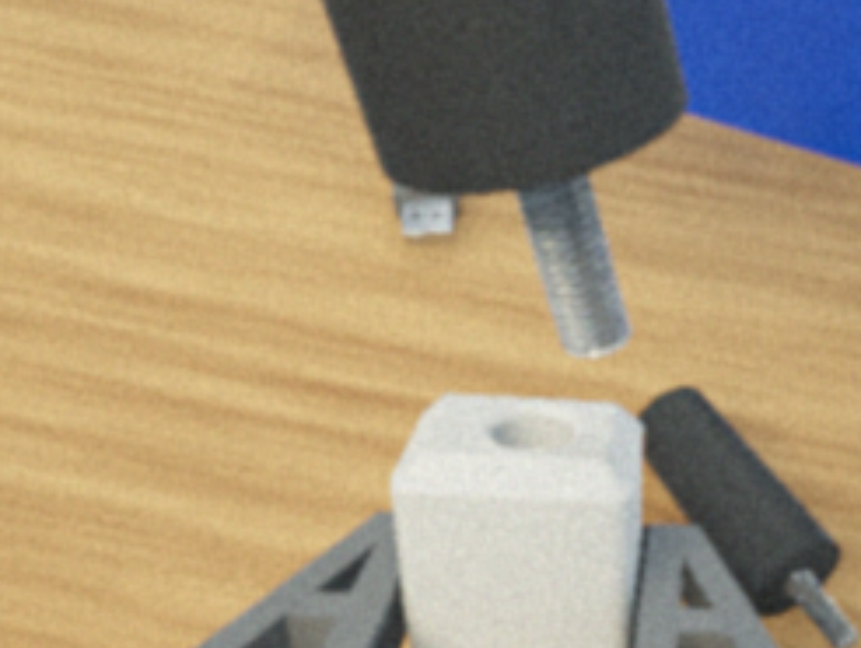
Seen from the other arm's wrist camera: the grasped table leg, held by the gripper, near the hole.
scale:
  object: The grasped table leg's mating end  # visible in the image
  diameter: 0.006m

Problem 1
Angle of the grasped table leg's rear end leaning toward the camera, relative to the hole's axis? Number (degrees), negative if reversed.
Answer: 7.0
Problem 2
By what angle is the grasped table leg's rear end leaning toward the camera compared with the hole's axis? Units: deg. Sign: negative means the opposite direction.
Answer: 7.0
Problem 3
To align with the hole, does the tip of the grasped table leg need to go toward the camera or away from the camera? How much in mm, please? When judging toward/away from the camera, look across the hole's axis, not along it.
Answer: toward, 1.7 mm
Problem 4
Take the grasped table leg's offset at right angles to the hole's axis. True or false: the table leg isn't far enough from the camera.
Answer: False
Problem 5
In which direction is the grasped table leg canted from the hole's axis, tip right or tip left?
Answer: right
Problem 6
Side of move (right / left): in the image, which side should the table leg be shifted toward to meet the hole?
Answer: Left
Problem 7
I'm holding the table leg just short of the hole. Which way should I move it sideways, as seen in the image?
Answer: Left.
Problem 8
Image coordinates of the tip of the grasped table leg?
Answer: (597, 339)
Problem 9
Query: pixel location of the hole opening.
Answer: (533, 427)
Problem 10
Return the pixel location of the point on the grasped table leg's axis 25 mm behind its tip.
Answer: (505, 26)
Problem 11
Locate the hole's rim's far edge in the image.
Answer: (534, 408)
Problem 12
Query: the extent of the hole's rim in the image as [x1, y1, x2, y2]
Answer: [490, 408, 576, 447]
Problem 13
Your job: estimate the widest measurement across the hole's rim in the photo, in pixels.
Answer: 86 px
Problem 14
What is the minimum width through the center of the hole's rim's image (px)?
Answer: 38 px
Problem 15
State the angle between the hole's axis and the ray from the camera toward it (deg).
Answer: 63.4°
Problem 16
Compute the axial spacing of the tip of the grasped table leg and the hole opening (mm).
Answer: 7.2 mm
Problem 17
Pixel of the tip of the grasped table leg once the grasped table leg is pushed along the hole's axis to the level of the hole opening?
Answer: (598, 418)
